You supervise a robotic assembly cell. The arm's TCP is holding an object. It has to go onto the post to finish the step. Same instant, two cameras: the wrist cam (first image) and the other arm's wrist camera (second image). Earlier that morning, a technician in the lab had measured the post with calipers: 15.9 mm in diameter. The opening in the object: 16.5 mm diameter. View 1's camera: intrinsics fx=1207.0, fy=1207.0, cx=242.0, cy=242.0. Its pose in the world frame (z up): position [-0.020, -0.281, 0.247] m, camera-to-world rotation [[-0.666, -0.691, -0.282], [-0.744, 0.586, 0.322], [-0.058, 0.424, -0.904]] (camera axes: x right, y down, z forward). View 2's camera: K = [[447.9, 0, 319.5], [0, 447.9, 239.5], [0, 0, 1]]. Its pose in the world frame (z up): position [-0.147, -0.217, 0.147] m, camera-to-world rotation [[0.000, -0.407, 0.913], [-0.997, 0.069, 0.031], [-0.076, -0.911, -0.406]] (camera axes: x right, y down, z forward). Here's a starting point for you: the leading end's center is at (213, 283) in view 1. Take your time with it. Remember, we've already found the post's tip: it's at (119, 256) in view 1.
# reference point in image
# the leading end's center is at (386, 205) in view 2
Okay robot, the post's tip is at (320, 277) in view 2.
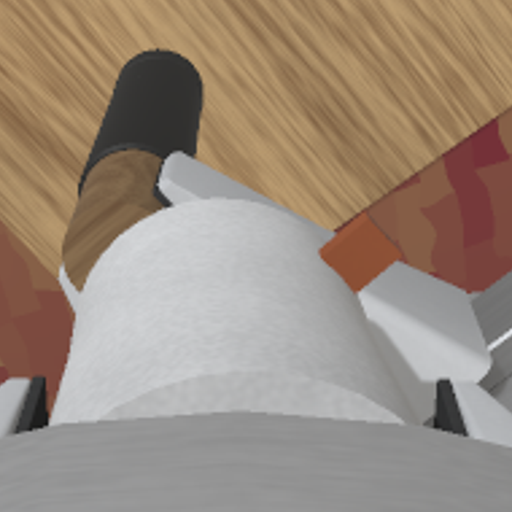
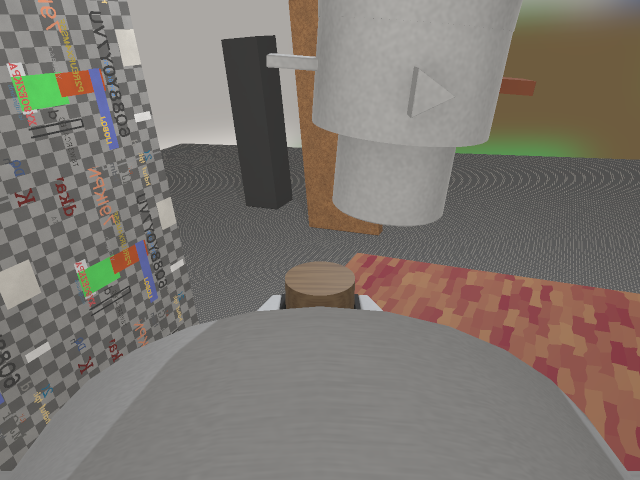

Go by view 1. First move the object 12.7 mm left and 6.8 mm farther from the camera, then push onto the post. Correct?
No. Tilt the object's back end 3° left and 3° farther from the camera, pivoting on its leading end. Then make that move, and guide it straight on.
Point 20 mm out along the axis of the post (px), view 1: (103, 319)
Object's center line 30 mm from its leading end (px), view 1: (225, 395)
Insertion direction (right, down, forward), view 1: [0.00, -0.38, 0.93]
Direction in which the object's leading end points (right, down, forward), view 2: [-0.07, 0.91, 0.41]
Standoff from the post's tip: 19.2 mm
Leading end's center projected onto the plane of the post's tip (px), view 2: (381, 290)
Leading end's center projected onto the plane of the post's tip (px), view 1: (217, 226)
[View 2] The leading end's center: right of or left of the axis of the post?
Right
